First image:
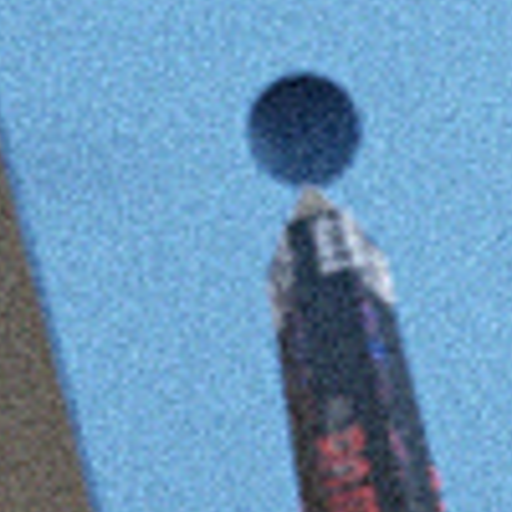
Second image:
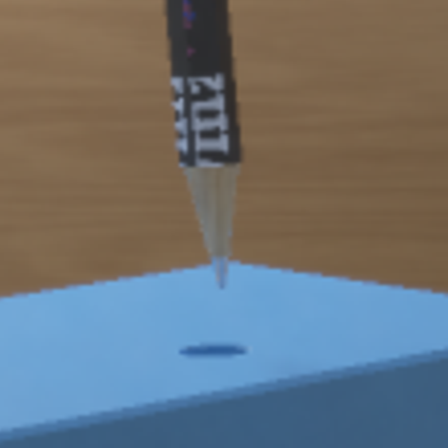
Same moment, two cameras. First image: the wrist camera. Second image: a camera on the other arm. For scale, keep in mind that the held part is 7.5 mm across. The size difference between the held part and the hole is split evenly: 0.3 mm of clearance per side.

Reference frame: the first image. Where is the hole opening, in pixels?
(302, 131)
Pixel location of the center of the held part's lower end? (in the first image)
(308, 189)
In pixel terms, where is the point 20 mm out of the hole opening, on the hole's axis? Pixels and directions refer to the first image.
(306, 229)
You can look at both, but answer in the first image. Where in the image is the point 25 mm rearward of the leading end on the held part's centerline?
(335, 323)
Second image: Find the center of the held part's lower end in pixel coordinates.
(222, 287)
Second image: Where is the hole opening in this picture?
(214, 350)
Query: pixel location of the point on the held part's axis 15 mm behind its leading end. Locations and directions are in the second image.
(210, 160)
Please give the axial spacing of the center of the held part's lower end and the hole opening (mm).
7 mm
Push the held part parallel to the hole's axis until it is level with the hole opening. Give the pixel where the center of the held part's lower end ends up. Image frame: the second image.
(226, 348)
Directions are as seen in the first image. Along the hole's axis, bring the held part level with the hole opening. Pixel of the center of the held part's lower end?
(307, 155)
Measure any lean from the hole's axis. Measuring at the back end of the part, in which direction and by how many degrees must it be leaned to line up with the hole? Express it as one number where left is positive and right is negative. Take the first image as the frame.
+3°
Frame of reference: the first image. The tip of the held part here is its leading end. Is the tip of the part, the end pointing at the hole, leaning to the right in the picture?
No
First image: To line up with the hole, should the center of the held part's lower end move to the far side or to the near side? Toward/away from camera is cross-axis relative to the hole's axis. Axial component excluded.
Near side
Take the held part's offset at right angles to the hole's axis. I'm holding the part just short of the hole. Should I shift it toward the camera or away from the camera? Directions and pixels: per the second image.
I should shift it toward the camera.
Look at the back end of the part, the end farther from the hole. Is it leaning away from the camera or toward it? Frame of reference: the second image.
Away
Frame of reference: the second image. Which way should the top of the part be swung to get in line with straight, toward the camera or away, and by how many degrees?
Toward the camera, 3°
